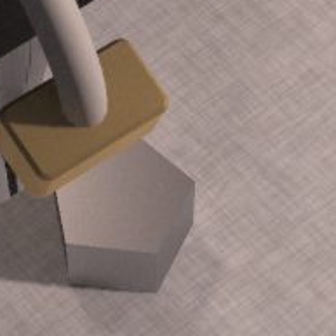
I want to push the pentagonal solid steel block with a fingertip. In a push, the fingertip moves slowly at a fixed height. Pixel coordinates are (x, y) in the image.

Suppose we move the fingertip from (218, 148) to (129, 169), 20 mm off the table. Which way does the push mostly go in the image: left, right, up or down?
left

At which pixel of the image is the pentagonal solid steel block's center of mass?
(120, 215)

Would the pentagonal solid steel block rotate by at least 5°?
Yes
